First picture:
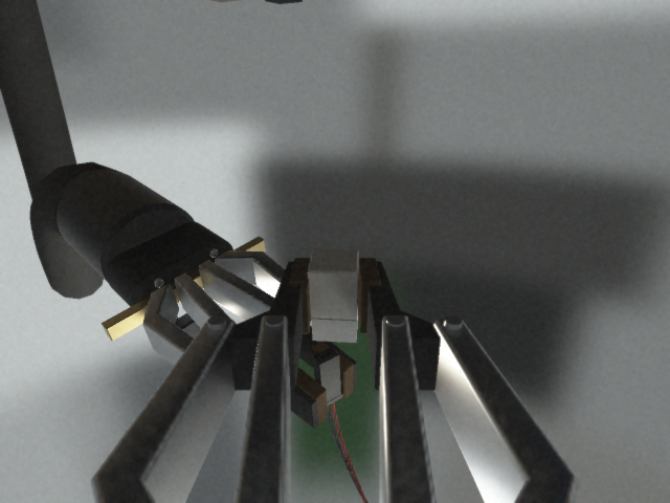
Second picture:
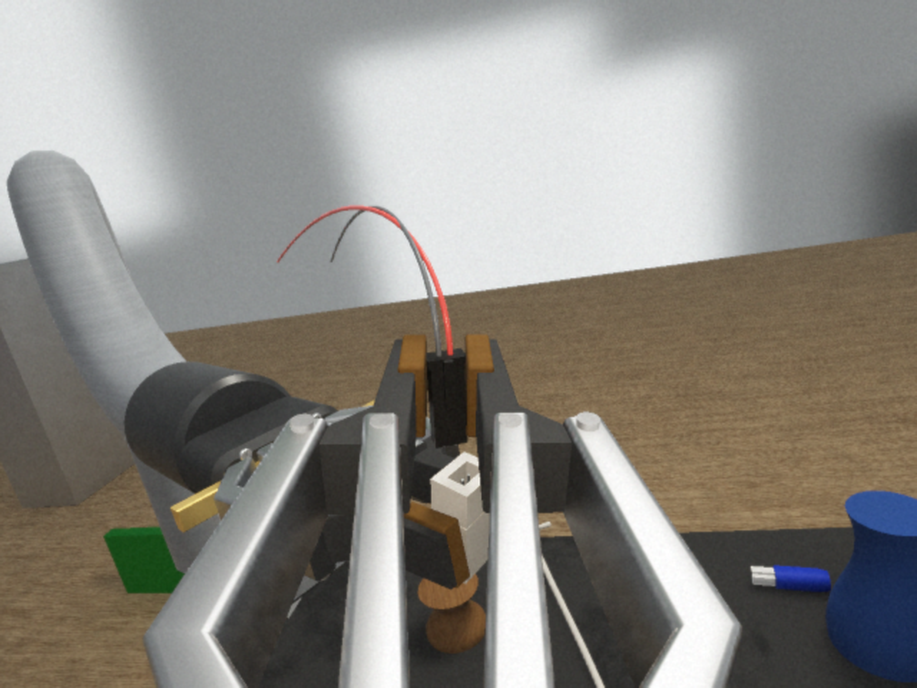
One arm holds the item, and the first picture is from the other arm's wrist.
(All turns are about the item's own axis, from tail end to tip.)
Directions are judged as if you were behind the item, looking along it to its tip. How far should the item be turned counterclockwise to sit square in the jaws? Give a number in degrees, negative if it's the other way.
-14.5
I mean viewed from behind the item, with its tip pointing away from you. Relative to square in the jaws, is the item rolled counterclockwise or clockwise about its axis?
counterclockwise
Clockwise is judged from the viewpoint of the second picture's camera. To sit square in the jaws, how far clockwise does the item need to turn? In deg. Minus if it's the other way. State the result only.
+14.5
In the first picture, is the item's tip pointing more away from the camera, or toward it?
toward
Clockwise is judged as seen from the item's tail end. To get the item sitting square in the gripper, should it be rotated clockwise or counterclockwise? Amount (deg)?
clockwise, 14.5°
